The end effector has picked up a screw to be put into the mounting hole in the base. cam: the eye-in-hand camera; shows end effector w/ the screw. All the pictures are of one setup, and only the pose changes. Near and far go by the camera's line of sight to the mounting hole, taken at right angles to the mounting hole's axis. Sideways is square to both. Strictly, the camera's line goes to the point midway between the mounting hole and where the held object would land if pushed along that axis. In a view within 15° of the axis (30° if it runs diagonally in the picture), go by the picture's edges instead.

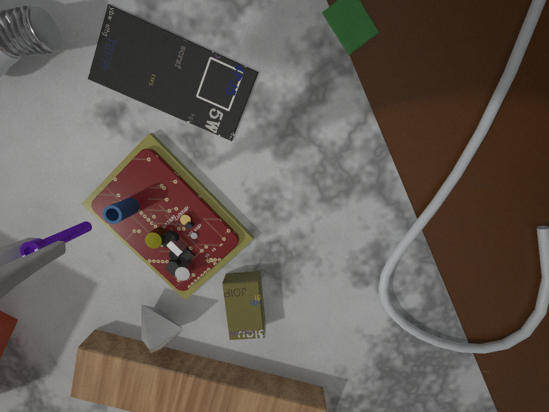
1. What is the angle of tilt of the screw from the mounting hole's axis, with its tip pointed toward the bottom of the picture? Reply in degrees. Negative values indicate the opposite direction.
0
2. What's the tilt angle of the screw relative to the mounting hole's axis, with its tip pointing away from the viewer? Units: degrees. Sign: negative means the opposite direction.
0
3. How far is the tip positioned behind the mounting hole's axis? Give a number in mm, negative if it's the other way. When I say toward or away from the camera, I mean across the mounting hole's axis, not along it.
0
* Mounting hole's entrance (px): (112, 214)

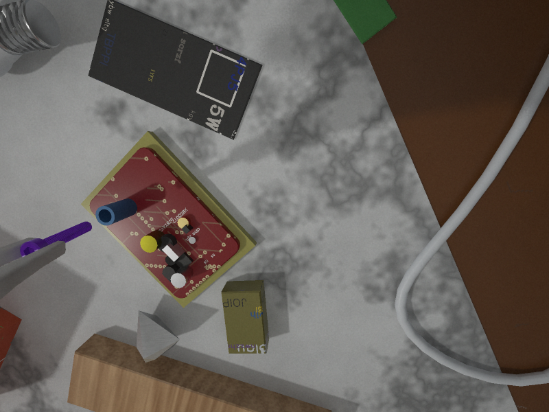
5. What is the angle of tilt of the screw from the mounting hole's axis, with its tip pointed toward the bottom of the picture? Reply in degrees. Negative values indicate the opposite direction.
-2
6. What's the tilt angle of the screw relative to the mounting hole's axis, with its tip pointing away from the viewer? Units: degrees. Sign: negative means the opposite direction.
4
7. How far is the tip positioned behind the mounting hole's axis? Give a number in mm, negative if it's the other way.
0
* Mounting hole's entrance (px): (105, 215)

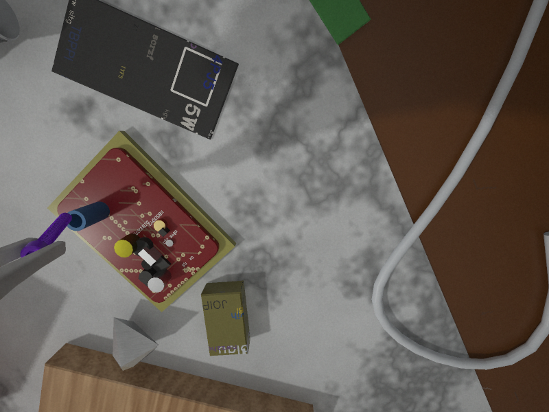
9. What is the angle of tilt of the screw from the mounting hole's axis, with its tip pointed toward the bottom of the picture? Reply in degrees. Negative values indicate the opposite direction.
-16
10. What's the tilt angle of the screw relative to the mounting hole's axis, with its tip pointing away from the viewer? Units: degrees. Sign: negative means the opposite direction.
11
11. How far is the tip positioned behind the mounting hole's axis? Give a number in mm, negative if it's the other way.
-2
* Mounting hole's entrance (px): (75, 220)

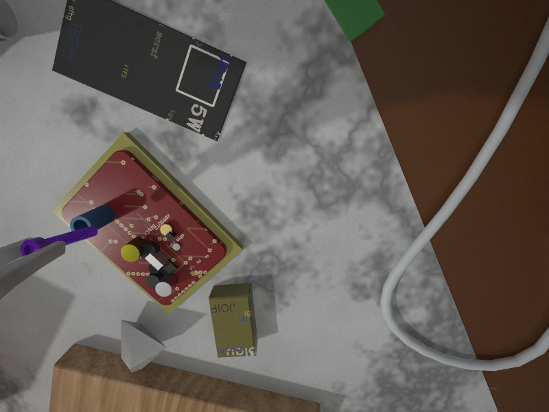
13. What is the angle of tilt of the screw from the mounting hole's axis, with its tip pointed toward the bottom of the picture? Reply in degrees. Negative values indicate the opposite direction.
9
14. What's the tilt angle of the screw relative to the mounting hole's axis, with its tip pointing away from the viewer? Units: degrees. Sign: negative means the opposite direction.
-1
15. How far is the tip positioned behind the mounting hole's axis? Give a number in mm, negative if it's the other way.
-5
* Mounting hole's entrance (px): (80, 226)

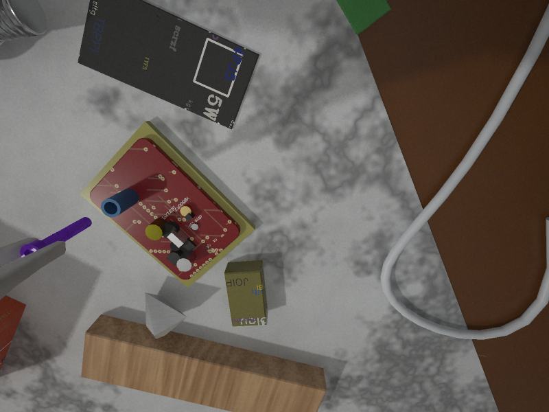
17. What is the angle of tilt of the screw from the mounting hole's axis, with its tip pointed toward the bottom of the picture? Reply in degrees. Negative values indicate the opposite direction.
0
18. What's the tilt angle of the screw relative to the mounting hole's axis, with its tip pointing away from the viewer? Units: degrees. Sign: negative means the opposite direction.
0
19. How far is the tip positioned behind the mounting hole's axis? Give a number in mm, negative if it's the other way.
0
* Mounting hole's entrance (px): (110, 208)

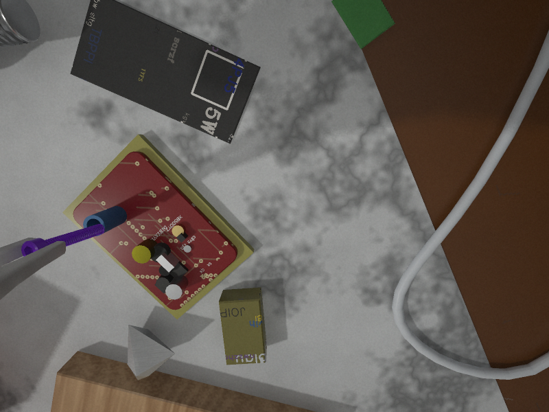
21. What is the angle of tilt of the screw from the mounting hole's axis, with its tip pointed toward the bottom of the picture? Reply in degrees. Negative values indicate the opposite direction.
6
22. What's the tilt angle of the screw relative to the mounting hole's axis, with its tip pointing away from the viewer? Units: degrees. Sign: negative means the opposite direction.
-11
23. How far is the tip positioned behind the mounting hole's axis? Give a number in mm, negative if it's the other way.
-3
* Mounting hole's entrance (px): (94, 225)

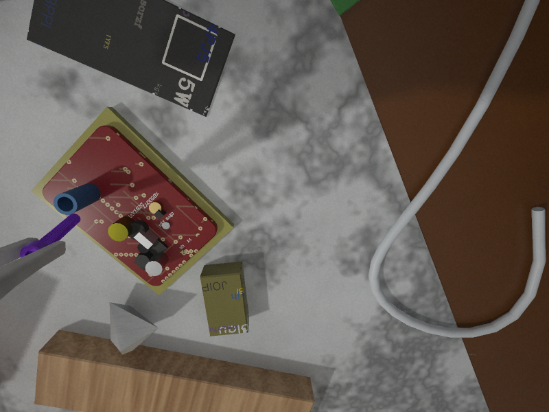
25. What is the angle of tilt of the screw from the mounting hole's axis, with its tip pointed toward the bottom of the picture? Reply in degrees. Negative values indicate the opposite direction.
-7
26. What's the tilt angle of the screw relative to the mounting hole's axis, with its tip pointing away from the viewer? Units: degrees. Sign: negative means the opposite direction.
2
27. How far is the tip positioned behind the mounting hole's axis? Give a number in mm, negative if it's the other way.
0
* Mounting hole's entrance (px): (65, 204)

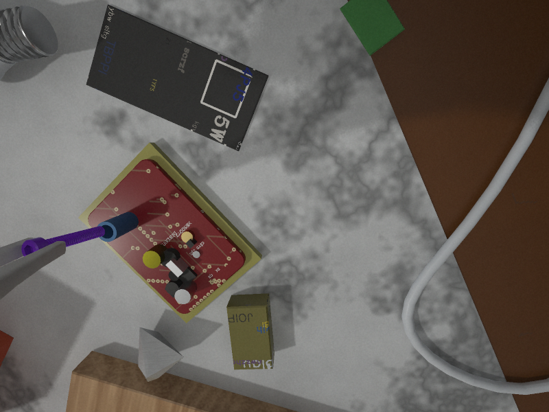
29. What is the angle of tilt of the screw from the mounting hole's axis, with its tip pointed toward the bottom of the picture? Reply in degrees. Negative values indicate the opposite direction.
7
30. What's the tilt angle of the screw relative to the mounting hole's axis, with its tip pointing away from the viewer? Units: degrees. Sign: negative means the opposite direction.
-7
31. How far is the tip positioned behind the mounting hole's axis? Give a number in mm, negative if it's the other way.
-2
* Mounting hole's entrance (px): (106, 231)
